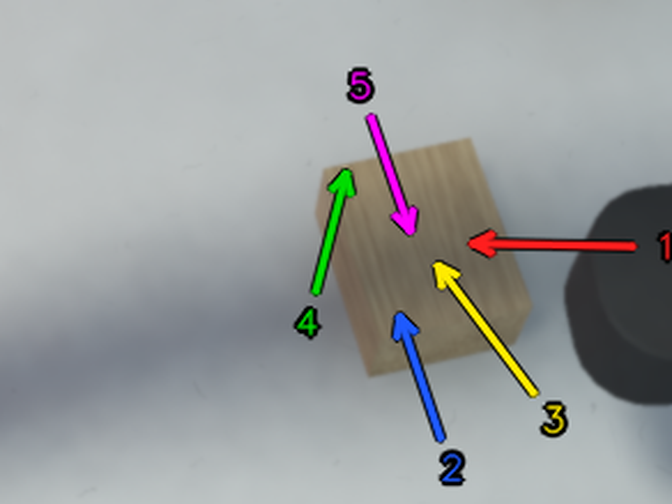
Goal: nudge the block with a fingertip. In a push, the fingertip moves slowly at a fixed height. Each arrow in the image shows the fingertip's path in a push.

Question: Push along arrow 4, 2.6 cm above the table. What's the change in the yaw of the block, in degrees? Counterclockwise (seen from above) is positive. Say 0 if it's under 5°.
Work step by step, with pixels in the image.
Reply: The push goes from (315, 291) to (346, 173).
In the image, it goes mostly up.
The center of mass is at (419, 257). Projected to the push's height, it's at (424, 242).
The push's line passes left of the center of mass.
Pushing up, left of the center of mass, turns it clockwise.
Answer: -20
